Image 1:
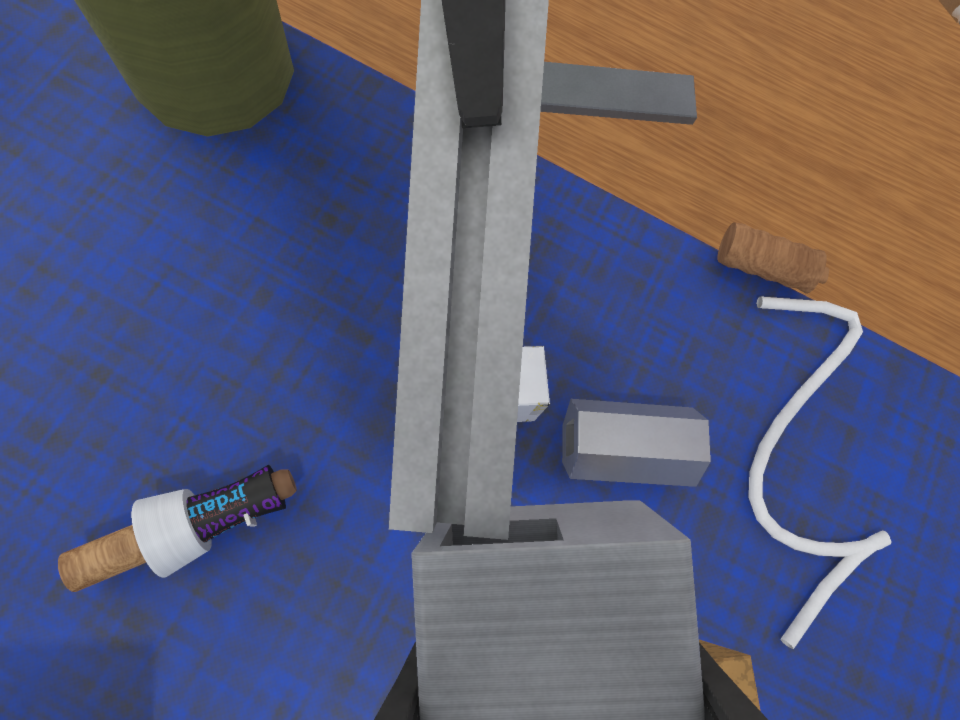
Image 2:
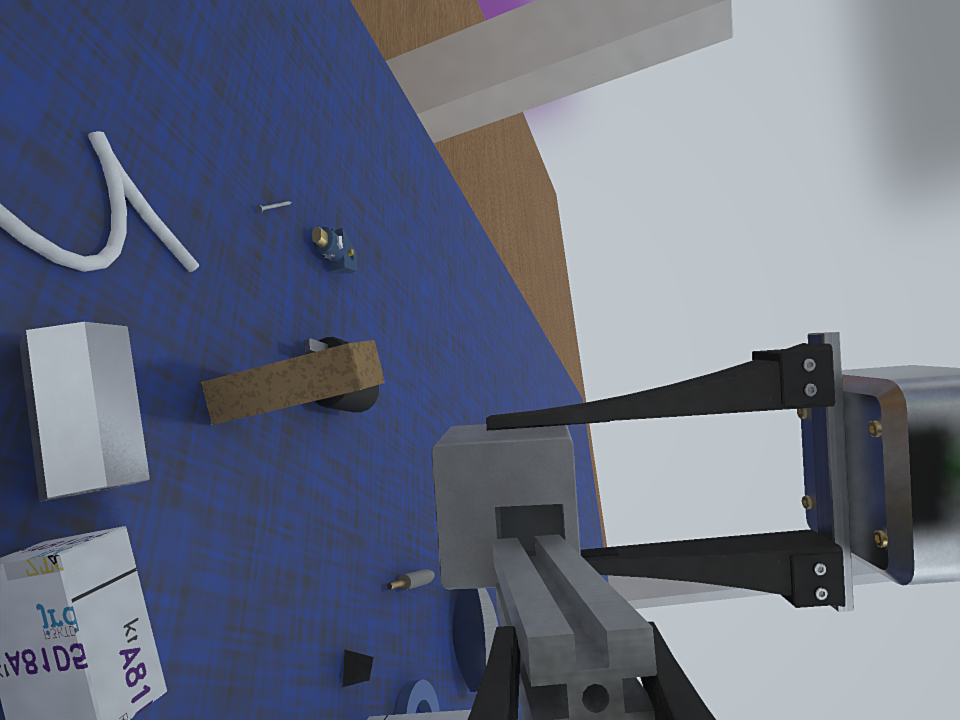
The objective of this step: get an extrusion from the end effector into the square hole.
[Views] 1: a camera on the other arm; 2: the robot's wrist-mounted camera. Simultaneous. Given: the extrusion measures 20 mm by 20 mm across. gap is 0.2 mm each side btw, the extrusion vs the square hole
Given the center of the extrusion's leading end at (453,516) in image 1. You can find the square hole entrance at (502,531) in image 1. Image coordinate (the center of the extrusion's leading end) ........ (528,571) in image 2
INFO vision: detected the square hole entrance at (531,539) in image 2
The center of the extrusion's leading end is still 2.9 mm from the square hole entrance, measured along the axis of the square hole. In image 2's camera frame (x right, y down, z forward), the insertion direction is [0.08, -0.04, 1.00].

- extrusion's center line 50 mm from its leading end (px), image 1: (473,238)
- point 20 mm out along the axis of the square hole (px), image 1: (495,418)
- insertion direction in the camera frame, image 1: [0.06, 1.00, -0.07]
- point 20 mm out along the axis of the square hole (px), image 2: (530,562)
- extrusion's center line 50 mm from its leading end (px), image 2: (555,622)
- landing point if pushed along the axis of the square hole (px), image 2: (528,568)
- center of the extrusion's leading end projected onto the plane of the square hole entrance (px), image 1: (454,532)
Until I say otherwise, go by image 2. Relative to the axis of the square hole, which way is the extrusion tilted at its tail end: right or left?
right
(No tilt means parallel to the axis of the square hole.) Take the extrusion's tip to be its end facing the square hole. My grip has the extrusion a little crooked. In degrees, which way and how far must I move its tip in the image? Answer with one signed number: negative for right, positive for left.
-7°
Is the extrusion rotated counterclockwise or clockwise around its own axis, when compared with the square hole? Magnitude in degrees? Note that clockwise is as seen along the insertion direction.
0°
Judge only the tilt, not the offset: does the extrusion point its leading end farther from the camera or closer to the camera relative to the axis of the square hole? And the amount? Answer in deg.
farther, 9°
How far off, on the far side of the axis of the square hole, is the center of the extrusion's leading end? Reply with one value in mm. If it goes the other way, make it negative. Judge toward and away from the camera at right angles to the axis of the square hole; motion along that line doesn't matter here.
8.8
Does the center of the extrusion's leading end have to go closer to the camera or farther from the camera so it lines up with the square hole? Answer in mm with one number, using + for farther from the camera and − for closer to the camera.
-8.8
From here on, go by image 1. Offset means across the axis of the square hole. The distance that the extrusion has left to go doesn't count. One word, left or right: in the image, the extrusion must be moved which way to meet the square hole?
right
